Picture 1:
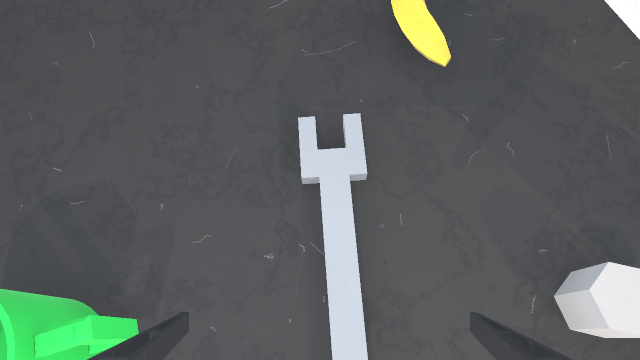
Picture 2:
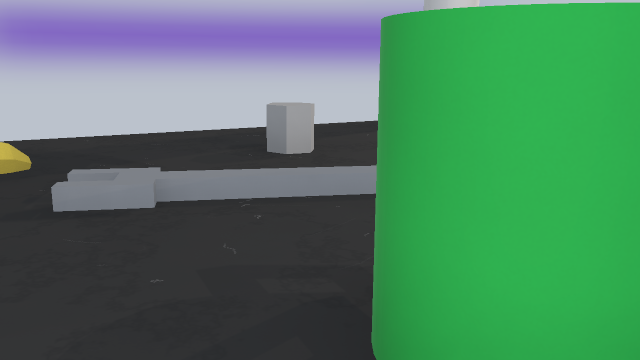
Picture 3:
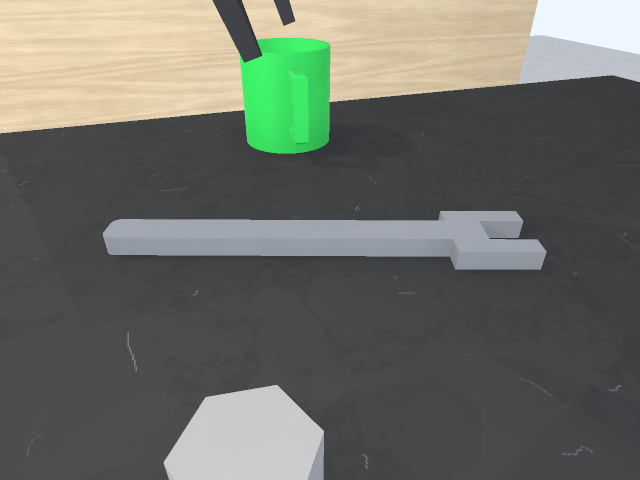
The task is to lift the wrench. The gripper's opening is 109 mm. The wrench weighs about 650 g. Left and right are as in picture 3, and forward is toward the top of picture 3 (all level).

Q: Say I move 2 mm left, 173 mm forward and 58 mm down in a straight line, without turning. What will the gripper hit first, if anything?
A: The mug
